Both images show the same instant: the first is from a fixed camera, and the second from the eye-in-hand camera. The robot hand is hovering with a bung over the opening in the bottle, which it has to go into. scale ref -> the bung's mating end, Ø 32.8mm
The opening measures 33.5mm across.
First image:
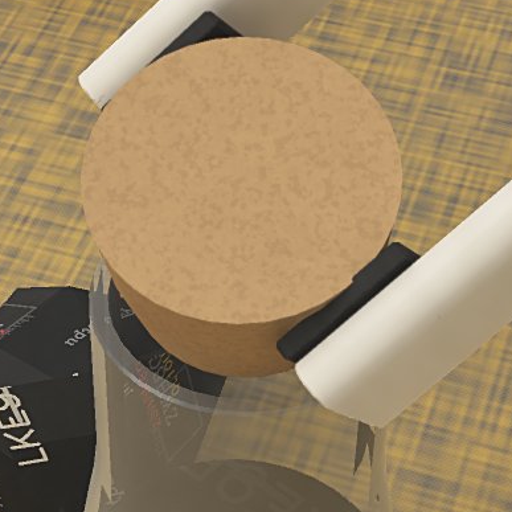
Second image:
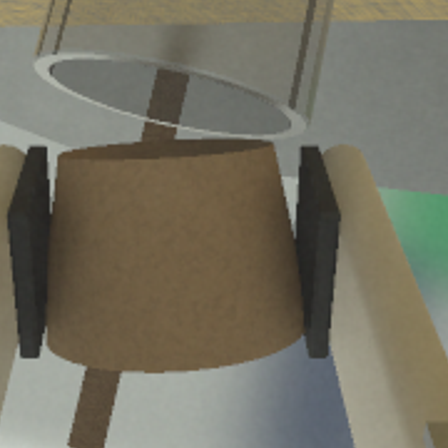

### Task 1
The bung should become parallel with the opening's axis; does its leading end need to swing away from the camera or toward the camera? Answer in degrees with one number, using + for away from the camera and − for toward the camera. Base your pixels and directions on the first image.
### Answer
-21

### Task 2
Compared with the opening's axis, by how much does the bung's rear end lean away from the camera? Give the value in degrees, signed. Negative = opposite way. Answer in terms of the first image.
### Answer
-21

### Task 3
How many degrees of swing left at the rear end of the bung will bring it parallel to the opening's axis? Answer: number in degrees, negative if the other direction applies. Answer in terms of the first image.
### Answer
-2

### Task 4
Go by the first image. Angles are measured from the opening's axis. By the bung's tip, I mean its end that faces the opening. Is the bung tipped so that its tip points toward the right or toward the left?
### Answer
Its tip points toward the right.

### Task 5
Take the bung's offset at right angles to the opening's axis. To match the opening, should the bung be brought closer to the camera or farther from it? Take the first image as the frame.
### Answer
Farther

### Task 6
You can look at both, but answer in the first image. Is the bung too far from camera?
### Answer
No
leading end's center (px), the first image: (245, 265)
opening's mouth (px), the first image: (243, 295)
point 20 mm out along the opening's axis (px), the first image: (246, 175)
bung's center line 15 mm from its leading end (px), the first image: (242, 211)
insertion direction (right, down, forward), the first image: [0.05, 0.72, 0.70]
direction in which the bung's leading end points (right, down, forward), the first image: [0.12, 0.42, 0.90]
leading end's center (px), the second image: (165, 148)
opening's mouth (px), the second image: (169, 100)
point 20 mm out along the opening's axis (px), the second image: (135, 246)
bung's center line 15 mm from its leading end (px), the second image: (172, 259)
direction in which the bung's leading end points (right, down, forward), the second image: [-0.05, -1.00, -0.01]
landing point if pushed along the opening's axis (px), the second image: (176, 102)
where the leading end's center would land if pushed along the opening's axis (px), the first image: (244, 301)

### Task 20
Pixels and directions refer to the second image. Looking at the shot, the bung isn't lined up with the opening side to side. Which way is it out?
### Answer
Right

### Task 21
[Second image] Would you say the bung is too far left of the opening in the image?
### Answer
No

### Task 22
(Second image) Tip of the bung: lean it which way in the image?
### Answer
Right
